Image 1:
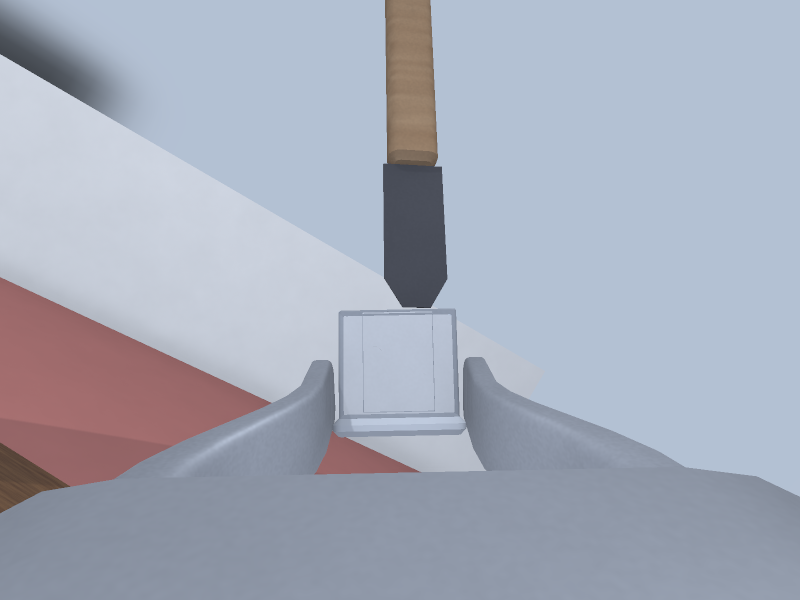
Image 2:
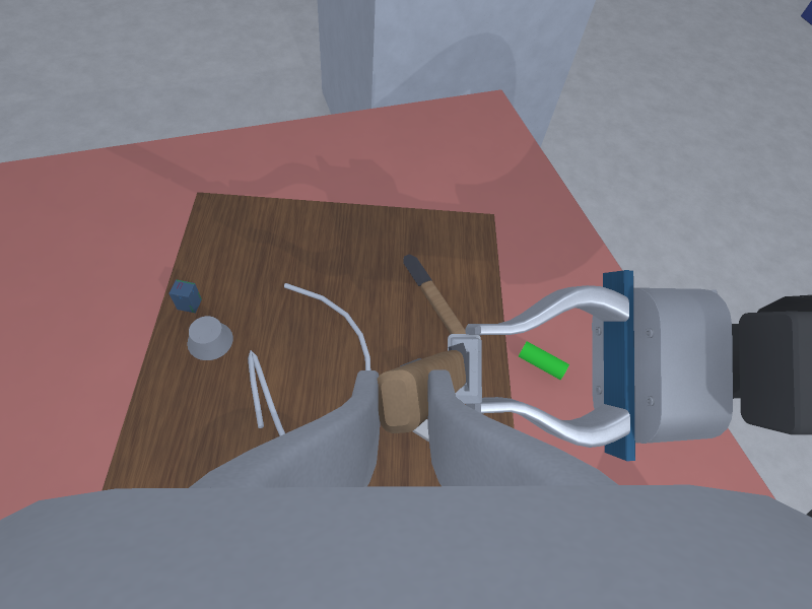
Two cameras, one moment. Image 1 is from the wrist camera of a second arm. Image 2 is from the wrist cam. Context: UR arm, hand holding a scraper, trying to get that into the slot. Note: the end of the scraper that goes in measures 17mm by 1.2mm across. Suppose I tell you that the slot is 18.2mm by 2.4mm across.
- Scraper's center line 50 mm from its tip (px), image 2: [449, 370]
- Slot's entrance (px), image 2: [466, 371]
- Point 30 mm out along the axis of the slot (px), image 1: [395, 202]
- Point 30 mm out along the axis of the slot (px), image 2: [470, 379]
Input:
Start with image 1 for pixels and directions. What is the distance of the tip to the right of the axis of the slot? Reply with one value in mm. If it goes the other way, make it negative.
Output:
5.1
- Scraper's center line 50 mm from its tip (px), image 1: [411, 143]
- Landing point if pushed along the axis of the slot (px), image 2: [466, 360]
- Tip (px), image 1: [416, 307]
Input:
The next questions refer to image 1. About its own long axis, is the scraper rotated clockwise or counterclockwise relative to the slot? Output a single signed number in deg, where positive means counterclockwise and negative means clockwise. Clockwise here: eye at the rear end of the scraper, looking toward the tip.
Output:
7.6
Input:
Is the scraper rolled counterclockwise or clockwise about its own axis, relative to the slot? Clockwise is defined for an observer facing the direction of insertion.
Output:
Counterclockwise
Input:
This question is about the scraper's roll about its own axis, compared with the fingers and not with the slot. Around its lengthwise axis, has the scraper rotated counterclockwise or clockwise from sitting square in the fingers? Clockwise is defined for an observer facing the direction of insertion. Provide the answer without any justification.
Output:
Counterclockwise
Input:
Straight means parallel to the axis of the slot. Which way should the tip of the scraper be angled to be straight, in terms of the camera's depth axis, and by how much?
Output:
Away from the camera, 9.9°
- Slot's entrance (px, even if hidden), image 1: [397, 312]
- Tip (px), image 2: [467, 360]
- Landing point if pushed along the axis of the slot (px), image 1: [416, 312]
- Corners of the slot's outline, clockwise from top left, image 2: [464, 351], [469, 351], [469, 391], [464, 391]
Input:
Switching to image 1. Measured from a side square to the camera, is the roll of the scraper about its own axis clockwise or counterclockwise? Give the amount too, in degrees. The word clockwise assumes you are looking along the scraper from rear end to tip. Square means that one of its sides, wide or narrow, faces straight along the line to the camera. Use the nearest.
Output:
Counterclockwise, 9.9°
